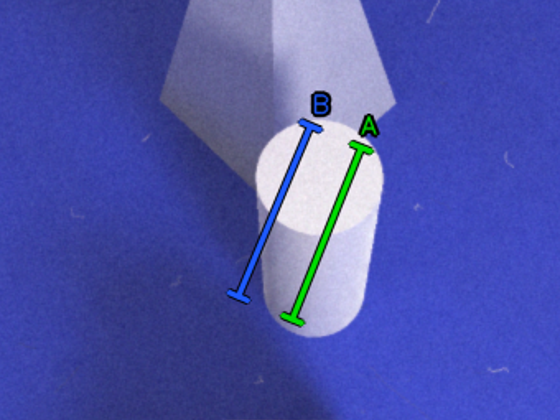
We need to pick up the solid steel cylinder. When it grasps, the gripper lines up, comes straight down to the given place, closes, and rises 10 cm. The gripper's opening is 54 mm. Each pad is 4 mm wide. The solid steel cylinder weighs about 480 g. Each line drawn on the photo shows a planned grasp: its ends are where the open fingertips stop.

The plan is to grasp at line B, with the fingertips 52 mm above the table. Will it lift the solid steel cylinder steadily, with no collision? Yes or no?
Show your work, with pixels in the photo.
Open fingertips: (238, 296) and (310, 125)
Way in: clear.
The fingers overlap it by 29 mm from their tips.
They meet a corner or a slope.
That's too steep for friction to hold.
Answer: No
